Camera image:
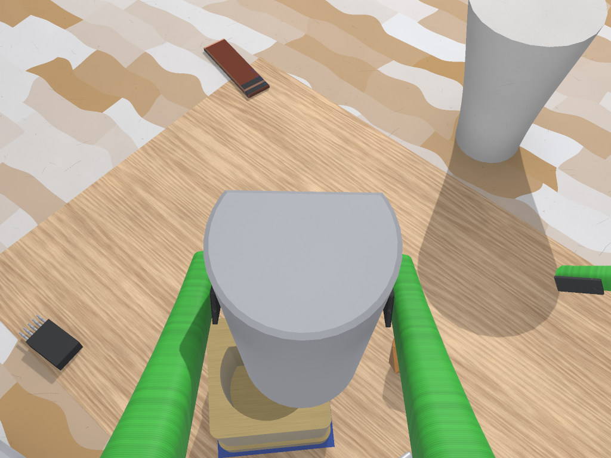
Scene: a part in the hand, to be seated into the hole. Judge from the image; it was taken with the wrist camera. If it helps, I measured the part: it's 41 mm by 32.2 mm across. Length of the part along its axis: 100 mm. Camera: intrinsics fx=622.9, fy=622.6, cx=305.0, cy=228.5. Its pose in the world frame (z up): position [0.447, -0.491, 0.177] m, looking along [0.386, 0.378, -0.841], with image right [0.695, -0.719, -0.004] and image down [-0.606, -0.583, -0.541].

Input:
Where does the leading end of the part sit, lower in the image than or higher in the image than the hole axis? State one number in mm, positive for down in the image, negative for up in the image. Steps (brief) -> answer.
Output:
Tip at (301, 348), hole at (267, 371)
Gap along the axis ≈ 82.8 mm
Pushed straight in, it lands at (300, 386)
Its miss has a component of 14.5 px down in the image
Scale that way ≈ 2.13 px/mm
Offset = 14.5 / 2.13 = 6.8 mm
So: 6.8

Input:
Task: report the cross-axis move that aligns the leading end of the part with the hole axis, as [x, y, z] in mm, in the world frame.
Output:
[-6.2, 16.0, 1.4]

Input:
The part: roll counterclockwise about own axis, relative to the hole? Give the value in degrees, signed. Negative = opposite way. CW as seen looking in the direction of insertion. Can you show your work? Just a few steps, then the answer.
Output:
Across its tip, its midline runs from (246, 347) to (355, 349)
Matched to the hole, that would run from (246, 353) to (355, 343)
So it's rolled about 6° clockwise
So: -6

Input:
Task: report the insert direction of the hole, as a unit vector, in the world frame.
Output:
[0.11, 0.13, -0.99]

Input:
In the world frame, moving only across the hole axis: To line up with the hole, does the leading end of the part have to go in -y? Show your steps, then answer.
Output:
Move right ≈ -15.8 mm, along [0.70, -0.72, -0.02]
Move down in the image ≈ -6.8 mm, along [-0.71, -0.69, -0.17]
y: -15.8 × -0.72 + -6.8 × -0.69 = 16.1 mm
So: no

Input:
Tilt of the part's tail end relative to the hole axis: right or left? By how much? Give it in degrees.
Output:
0 degrees

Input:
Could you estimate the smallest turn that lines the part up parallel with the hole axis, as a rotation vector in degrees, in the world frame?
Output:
[0, 0, 0]
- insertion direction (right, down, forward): [-0.01, 0.39, 0.92]
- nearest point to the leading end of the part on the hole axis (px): (256, 329)
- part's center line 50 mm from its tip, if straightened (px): (302, 309)
